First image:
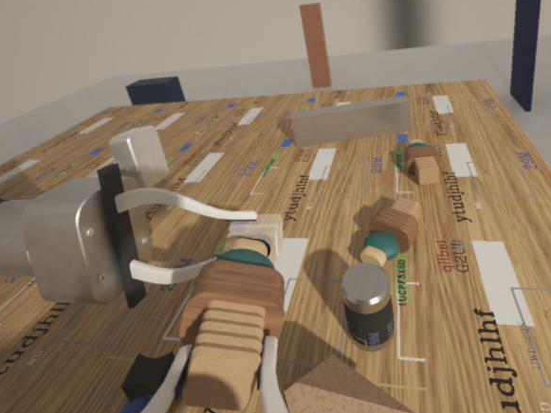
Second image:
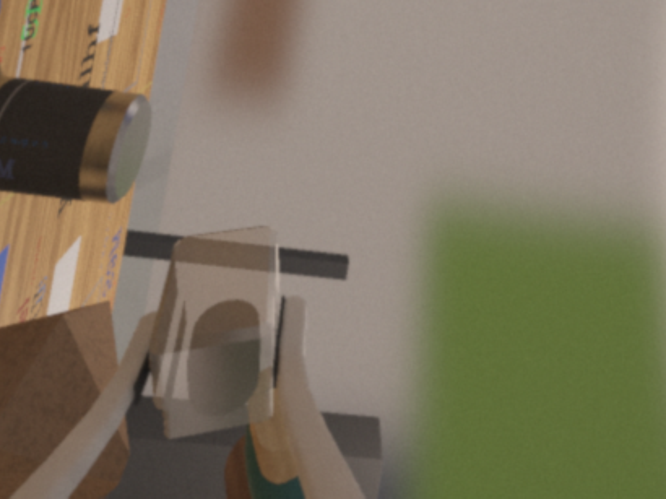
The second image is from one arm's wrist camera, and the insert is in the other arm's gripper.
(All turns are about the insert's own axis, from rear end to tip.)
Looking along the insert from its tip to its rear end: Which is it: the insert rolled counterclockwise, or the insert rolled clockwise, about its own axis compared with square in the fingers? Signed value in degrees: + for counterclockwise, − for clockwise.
16
